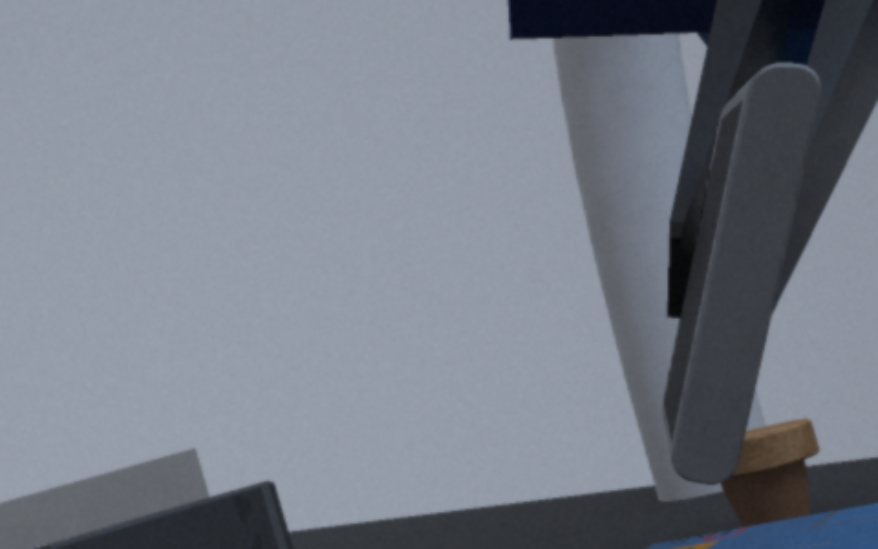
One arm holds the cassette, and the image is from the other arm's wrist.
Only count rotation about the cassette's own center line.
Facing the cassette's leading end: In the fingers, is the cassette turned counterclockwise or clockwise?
Clockwise
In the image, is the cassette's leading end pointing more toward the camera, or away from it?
Toward
